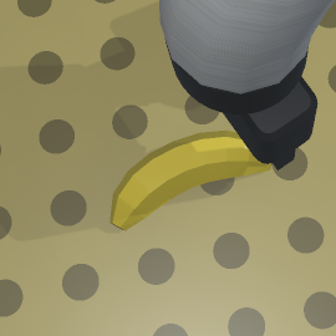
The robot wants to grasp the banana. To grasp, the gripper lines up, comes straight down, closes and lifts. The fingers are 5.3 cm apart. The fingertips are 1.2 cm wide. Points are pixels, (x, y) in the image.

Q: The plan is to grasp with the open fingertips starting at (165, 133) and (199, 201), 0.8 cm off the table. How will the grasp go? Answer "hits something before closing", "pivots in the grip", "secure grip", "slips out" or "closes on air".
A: secure grip
